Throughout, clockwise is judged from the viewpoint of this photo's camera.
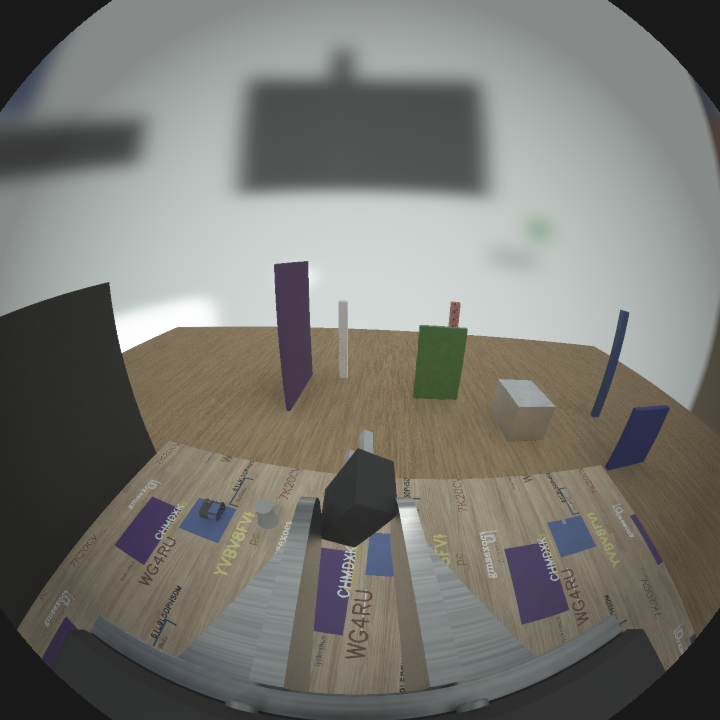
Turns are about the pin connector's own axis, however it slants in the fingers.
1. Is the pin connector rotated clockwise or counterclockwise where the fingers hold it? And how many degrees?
clockwise, 28°
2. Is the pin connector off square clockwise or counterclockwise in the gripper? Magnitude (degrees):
clockwise, 28°
